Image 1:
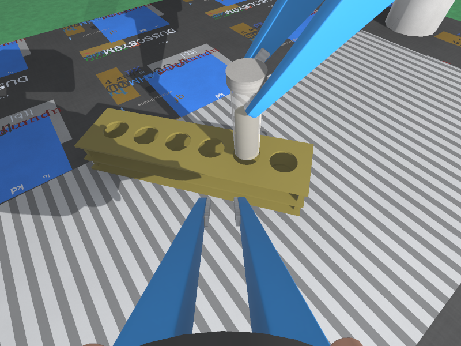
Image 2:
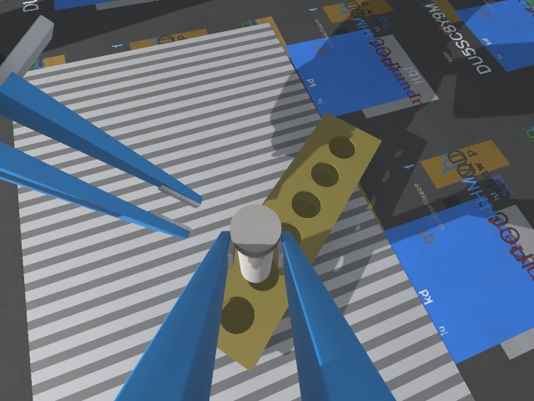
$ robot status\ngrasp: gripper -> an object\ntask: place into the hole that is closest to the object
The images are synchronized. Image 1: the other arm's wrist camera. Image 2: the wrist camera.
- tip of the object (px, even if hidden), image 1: [246, 151]
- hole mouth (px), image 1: [246, 154]
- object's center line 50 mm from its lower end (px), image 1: [246, 91]
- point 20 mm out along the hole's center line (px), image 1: [247, 134]
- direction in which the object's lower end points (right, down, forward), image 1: [0.06, 0.56, 0.82]
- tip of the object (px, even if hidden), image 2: [255, 268]
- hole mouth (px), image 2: [262, 273]
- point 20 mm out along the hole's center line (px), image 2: [264, 266]
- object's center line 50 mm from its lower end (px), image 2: [255, 238]
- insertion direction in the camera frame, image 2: [-0.06, 0.41, 0.91]
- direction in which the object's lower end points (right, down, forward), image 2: [-0.03, 0.45, 0.89]
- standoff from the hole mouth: 9 mm
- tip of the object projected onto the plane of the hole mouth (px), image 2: [255, 271]
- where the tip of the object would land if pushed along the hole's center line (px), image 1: [246, 159]
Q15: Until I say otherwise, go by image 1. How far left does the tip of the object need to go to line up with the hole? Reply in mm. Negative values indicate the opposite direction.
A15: 0
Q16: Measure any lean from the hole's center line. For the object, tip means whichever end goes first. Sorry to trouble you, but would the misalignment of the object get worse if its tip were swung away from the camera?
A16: Yes
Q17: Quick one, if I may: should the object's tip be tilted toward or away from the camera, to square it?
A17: Toward
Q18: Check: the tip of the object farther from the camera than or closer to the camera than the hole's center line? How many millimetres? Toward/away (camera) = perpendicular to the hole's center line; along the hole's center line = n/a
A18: closer, 5 mm
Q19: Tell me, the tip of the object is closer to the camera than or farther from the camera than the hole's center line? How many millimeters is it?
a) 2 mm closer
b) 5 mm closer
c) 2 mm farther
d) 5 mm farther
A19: b
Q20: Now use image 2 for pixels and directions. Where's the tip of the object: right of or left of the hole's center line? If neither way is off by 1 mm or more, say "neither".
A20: left
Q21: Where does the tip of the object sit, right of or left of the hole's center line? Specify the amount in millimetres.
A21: left, 5 mm
